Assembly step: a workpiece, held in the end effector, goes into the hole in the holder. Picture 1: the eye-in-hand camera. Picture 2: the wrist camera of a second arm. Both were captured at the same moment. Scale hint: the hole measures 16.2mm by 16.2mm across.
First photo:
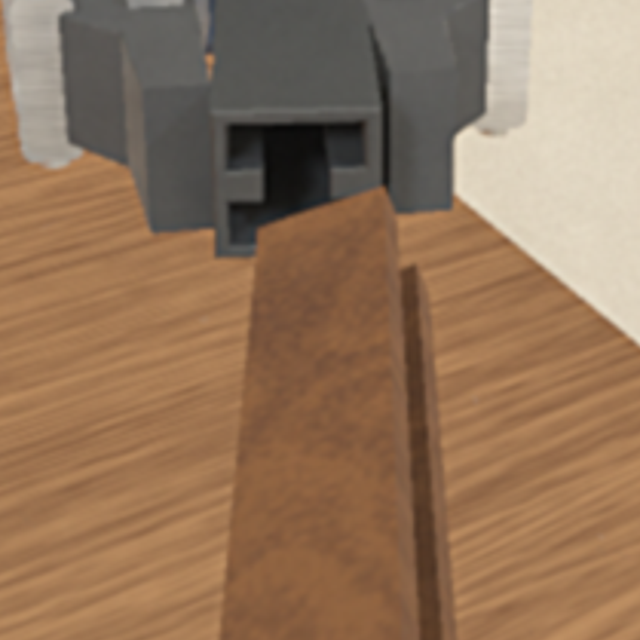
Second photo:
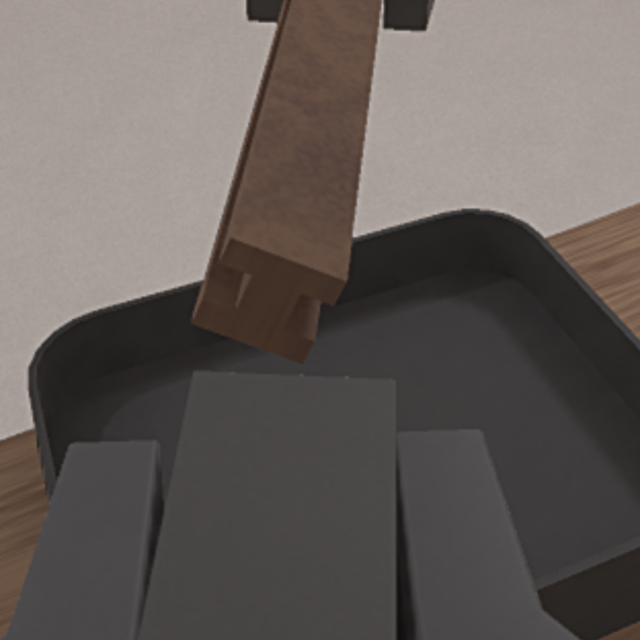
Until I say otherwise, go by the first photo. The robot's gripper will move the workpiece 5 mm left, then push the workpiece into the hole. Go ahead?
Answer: No. Tilt the workpiece's rear end 2.9° right, pivoting on its leading end. Twist it 20.8° clockwise, as seen from its rear end. Then make that move, and push it straight in.
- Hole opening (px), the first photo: (296, 185)
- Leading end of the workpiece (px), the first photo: (344, 261)
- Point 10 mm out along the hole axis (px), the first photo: (298, 228)
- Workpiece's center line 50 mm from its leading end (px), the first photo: (343, 581)
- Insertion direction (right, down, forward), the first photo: [-0.09, -0.41, 0.91]
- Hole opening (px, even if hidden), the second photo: (294, 444)
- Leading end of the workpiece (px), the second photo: (267, 302)
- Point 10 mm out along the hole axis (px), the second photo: (302, 368)
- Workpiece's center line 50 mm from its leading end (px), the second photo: (316, 71)
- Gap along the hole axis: 19 mm
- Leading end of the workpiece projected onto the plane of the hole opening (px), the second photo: (248, 436)
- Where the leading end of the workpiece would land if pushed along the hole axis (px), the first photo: (337, 178)
